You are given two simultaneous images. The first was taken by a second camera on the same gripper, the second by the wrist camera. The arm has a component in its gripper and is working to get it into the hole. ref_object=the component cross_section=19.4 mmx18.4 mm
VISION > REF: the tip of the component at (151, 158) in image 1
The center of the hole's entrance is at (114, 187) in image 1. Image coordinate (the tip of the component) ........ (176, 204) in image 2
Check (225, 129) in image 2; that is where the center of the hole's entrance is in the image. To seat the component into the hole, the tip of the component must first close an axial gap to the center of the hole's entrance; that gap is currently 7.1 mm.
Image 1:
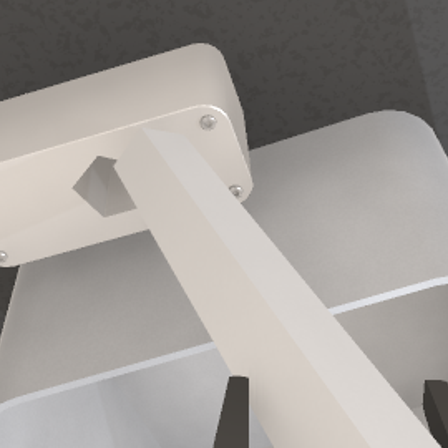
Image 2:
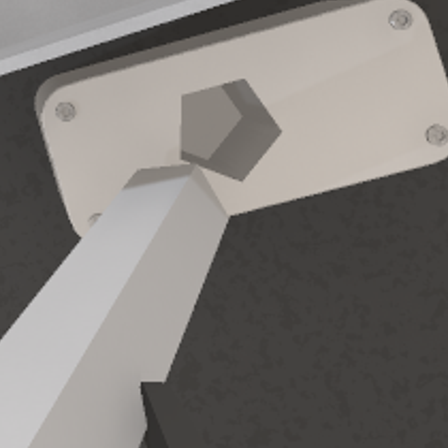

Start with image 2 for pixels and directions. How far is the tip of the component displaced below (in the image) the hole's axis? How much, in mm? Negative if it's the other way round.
14

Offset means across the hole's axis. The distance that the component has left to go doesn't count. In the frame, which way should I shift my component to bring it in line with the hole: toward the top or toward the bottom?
top

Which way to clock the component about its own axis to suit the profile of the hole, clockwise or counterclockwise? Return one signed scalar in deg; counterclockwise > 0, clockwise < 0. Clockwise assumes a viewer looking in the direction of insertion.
4.3

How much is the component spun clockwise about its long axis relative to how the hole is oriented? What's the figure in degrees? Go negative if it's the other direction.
4.3

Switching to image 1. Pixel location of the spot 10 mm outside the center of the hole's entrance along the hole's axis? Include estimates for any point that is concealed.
(110, 211)

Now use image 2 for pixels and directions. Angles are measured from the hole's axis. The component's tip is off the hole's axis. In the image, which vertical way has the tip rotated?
Up

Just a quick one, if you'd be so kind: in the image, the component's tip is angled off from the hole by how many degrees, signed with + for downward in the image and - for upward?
-6.9°

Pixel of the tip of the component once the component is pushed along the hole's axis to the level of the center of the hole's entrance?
(170, 197)

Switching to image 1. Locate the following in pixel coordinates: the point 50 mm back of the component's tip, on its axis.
(229, 272)

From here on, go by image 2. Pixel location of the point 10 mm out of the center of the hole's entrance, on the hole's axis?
(238, 135)

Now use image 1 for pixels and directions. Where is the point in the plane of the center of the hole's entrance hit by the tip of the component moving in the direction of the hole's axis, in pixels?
(152, 141)

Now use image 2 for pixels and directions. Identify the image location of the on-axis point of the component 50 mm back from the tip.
(120, 301)

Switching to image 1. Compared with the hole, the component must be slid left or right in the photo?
Left

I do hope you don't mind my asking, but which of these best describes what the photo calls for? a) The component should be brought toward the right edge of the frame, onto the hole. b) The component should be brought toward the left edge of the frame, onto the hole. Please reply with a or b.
b
